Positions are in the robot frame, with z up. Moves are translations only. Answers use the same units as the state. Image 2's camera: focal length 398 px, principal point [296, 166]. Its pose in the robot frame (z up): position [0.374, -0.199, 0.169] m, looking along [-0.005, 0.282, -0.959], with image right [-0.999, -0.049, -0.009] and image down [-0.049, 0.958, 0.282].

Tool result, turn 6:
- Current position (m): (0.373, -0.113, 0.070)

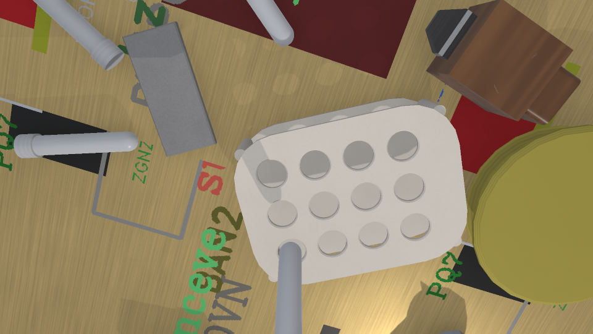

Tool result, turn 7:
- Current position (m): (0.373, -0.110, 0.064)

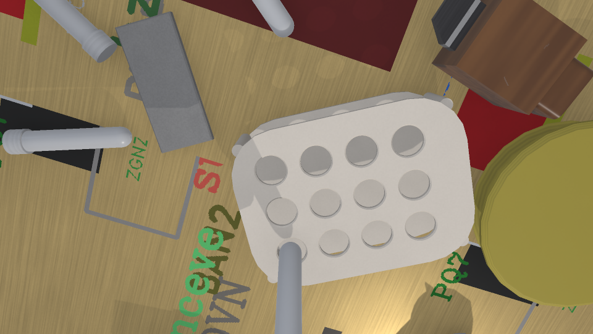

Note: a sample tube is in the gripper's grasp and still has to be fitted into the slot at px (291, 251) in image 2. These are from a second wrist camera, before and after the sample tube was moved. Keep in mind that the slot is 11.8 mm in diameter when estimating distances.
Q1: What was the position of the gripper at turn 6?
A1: (0.373, -0.113, 0.070)

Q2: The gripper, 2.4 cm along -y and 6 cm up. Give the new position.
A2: (0.373, -0.134, 0.124)
